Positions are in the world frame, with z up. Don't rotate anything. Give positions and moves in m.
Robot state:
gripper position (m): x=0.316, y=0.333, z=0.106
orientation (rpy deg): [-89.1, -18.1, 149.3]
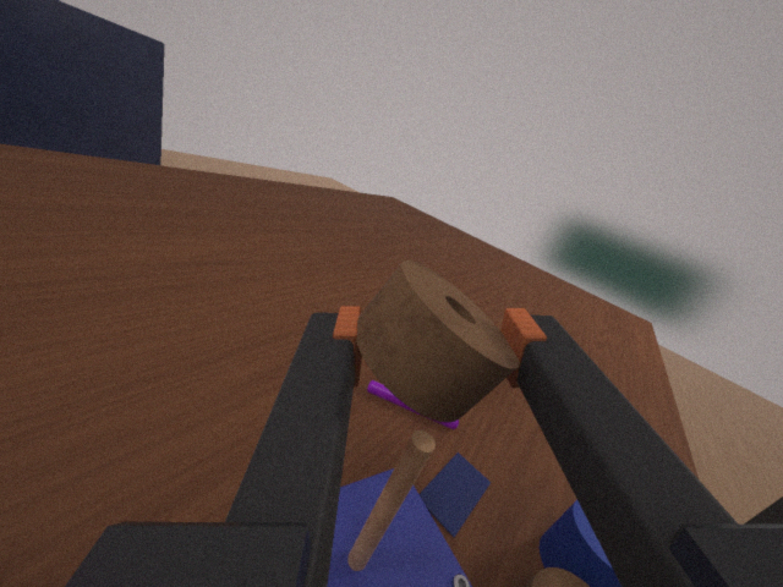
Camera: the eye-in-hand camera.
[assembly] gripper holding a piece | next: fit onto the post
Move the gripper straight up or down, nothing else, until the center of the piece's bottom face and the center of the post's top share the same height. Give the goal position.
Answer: x=0.316, y=0.333, z=0.089
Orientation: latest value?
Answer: [-89.1, -18.1, 149.3]
